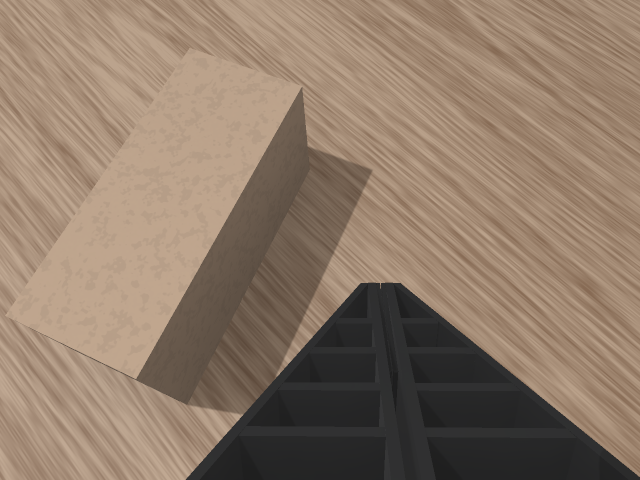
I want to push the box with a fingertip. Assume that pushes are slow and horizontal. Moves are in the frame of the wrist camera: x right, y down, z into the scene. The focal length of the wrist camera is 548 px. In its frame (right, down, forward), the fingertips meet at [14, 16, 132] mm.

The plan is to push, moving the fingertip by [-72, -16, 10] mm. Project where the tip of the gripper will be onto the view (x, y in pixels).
[97, 240]

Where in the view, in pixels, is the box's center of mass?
[188, 227]

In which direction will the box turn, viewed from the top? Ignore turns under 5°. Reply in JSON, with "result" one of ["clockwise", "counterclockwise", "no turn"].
{"result": "clockwise"}
